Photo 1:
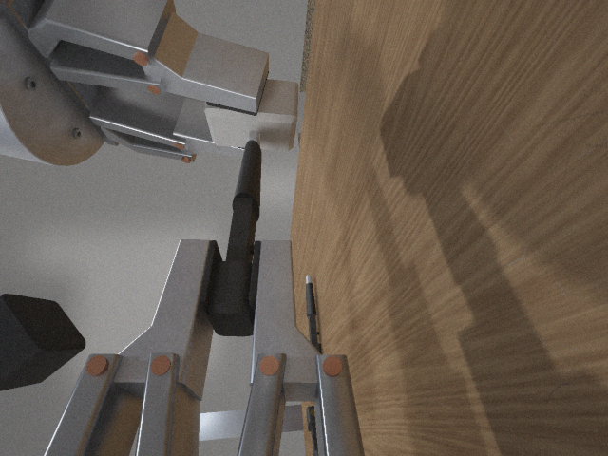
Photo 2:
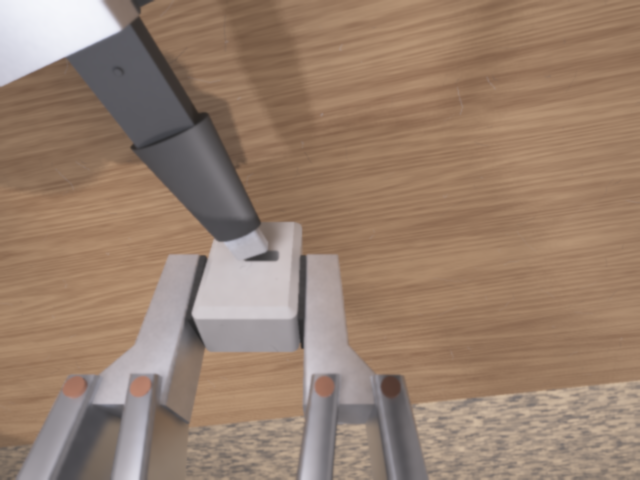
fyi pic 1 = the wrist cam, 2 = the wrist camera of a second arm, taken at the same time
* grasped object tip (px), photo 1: [255, 139]
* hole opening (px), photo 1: [255, 138]
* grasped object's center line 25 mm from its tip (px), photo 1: [249, 180]
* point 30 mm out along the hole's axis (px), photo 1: [250, 201]
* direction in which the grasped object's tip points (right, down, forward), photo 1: [0.00, -0.80, 0.60]
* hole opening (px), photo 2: [261, 255]
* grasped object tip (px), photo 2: [252, 251]
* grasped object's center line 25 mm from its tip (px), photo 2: [206, 184]
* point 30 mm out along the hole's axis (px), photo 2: [247, 168]
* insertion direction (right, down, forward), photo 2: [0.00, 0.72, 0.69]
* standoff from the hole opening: 1.8 mm
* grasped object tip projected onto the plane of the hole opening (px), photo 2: [253, 255]
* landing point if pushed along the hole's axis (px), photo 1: [255, 135]
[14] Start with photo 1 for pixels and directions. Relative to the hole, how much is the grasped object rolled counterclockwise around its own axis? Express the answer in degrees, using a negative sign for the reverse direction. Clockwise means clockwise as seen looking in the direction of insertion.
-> 5.4
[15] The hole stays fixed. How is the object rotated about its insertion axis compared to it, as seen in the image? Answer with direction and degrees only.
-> counterclockwise 5.4 degrees
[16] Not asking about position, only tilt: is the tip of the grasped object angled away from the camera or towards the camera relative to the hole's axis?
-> away
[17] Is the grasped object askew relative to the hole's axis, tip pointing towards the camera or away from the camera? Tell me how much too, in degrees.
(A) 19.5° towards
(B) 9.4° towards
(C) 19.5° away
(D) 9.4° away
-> C
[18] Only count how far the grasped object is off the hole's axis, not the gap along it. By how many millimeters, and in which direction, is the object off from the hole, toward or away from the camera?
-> 2.4 mm toward the camera
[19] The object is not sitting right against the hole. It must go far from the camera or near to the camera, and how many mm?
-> Far from the camera, by 2.4 mm.
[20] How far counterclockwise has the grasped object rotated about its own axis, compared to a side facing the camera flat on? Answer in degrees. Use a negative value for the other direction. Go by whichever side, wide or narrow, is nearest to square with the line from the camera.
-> 11.1
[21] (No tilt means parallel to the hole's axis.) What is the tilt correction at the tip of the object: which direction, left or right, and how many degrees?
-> Left, 1.7°
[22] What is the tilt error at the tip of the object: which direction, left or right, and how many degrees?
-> Right, 1.7°
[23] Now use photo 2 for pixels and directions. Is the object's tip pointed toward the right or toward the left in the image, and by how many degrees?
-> Toward the right, 19.1°
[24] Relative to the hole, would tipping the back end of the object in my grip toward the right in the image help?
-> Yes
